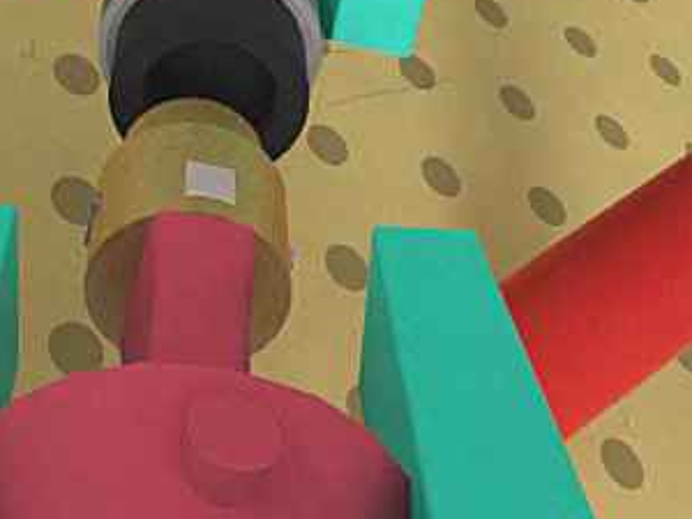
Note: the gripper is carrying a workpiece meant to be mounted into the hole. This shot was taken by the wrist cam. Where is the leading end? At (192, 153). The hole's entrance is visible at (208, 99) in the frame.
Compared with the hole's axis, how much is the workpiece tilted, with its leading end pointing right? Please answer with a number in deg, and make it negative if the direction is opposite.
0
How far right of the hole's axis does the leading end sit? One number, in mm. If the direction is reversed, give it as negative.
-1
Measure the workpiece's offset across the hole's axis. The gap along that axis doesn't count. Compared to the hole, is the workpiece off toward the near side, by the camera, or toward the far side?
Toward the far side, 2 mm.
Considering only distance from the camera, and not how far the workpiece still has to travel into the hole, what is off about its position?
It is too far from the camera
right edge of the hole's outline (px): (278, 102)
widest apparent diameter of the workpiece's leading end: 133 px
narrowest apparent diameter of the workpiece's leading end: 107 px
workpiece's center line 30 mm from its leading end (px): (181, 469)
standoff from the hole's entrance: 5 mm
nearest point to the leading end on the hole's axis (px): (207, 138)
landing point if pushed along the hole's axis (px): (193, 114)
